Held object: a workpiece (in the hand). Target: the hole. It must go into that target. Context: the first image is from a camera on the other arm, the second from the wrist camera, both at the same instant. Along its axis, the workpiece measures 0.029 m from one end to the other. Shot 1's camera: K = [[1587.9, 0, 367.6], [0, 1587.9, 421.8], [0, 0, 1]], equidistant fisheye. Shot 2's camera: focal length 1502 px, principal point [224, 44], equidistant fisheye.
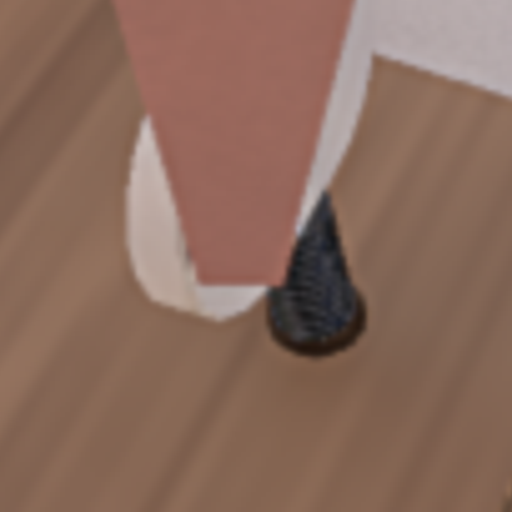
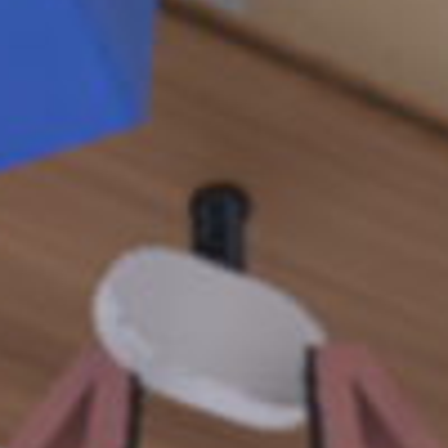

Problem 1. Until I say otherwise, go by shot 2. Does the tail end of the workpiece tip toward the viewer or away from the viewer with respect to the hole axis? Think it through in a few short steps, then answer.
Tip at [218, 211]
20 mm back along its center line: [217, 334]
If it were straight, that would be at [217, 314]
The difference has a component of 20.2 px away from the viewer
At about 8.06 px/mm, that's 20.2 / 8.06 = 2.5 mm
Its tail end leans asin(2.5 / 20) = 7° that way, so its tip points toward the viewer
Final answer: away
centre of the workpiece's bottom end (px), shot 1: [314, 308]
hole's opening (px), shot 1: [316, 314]
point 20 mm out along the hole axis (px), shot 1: [307, 127]
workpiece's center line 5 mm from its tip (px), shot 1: [303, 267]
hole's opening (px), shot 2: [220, 208]
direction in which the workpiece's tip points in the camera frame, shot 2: [0.00, -0.53, 0.85]
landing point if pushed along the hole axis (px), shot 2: [218, 209]
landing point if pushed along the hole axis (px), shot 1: [314, 311]
